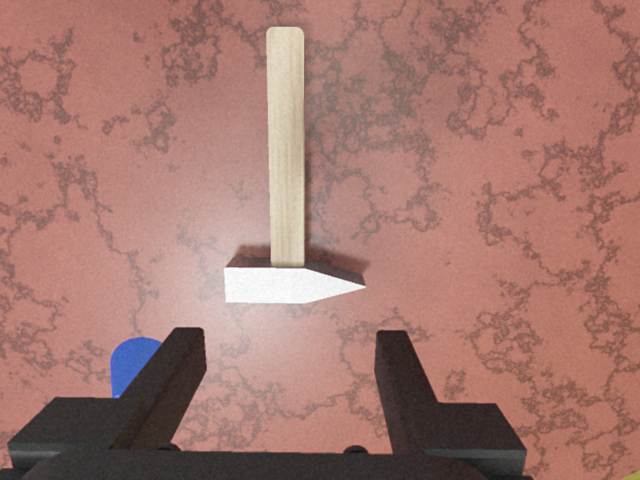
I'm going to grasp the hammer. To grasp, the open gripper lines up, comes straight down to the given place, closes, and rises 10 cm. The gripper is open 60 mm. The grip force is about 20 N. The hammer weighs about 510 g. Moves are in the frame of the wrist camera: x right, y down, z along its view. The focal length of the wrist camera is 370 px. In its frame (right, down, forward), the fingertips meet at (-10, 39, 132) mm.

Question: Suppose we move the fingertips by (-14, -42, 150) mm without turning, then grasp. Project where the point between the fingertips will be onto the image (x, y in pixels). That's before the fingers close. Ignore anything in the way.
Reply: (287, 236)

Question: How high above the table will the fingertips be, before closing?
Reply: 10 mm

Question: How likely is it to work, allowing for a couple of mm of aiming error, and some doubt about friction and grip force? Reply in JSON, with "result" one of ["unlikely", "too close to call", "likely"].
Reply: {"result": "likely"}
